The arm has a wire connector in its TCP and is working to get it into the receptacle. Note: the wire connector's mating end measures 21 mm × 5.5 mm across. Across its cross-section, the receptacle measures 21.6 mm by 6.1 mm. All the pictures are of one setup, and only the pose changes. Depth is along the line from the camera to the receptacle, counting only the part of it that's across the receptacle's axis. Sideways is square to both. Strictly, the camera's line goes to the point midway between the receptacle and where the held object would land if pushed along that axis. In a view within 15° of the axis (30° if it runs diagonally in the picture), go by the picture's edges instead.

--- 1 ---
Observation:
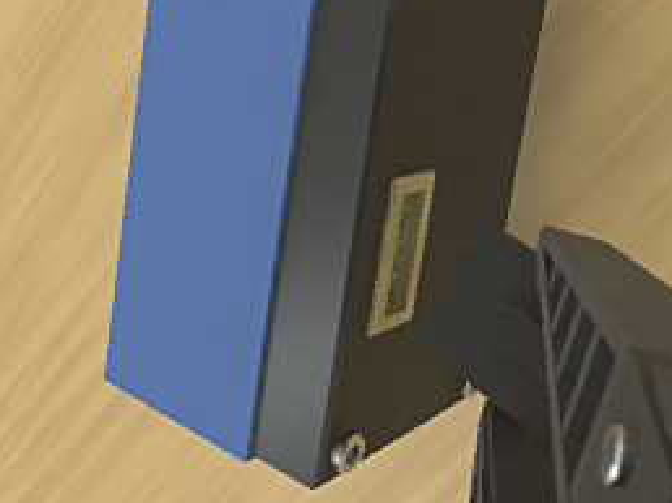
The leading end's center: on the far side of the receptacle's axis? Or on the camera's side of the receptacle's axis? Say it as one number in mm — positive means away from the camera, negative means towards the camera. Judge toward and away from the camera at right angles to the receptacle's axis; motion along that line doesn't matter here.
-3
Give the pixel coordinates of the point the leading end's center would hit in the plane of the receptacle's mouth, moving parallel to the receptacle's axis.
[393, 256]

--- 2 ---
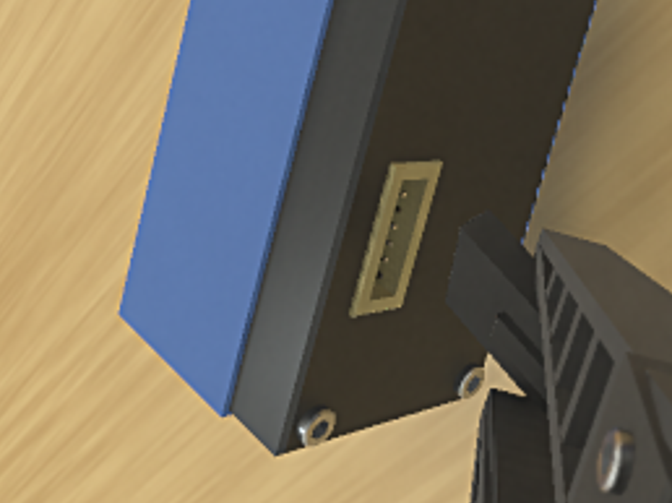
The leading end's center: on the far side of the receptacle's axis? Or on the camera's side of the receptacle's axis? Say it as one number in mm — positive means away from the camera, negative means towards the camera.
-3
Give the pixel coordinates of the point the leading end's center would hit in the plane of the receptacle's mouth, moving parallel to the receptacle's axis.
[400, 213]
